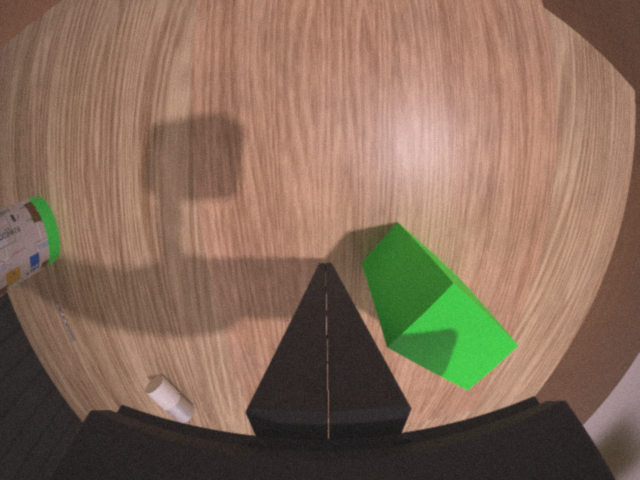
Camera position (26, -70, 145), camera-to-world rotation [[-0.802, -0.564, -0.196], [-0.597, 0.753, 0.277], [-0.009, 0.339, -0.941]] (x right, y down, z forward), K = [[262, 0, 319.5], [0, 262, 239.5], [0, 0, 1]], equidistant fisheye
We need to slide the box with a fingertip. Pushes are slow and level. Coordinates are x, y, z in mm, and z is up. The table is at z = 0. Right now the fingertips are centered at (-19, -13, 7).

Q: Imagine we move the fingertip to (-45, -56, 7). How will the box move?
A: It slides, and turns clockwise by about 40° (seen from above).
